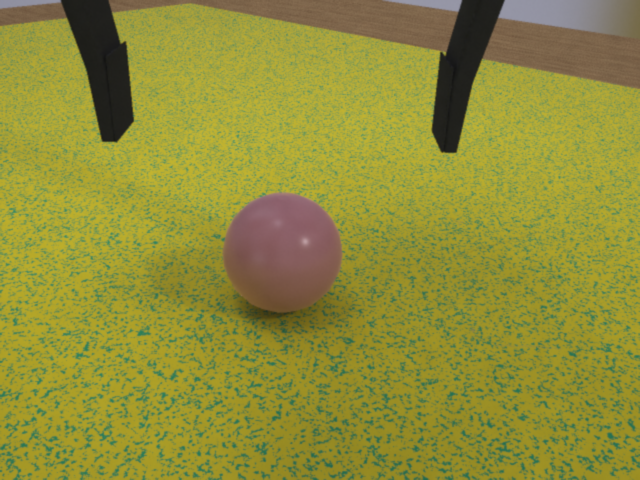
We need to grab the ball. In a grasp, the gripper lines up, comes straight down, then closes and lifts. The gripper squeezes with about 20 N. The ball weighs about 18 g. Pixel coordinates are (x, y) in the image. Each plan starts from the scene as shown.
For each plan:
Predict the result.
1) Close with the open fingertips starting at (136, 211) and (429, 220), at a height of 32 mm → It slips out of the fingers as they lift.
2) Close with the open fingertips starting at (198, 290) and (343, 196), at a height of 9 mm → A finger catches its edge, and pushes it aside.
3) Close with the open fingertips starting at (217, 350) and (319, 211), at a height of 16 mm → It's held firmly, and lifts cleanly.
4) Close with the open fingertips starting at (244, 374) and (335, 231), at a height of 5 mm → It's held firmly, and lifts cleanly.
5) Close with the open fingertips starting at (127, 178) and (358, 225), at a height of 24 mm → A finger catches its edge, and pushes it aside.
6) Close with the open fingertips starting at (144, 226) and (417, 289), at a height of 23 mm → It's held firmly, and lifts cleanly.
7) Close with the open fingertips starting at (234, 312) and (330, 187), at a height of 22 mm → It's held firmly, and lifts cleanly.
